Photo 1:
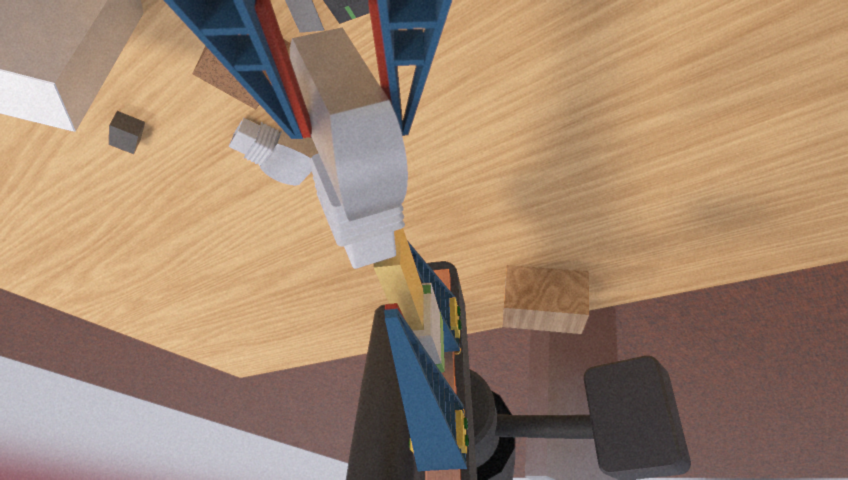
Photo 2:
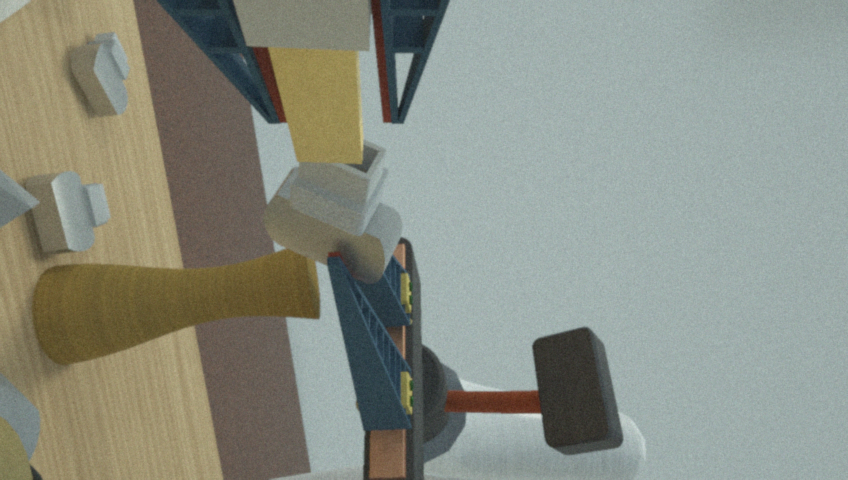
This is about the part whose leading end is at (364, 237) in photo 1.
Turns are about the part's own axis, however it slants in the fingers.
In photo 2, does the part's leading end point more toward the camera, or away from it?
Toward

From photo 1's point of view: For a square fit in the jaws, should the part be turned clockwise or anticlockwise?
Clockwise

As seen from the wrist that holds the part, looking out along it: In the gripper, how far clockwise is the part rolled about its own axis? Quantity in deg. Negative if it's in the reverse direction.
-22

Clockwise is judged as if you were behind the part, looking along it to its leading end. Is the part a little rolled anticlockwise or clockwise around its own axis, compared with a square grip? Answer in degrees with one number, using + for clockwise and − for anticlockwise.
-22

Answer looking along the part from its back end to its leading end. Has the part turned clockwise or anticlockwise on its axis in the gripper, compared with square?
Anticlockwise
